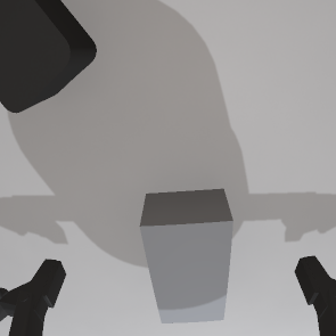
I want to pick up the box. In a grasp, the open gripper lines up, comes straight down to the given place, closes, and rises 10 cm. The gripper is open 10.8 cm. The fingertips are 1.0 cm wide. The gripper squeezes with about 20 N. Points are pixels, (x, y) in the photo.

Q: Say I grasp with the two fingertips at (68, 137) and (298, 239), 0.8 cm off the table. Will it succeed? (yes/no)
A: no
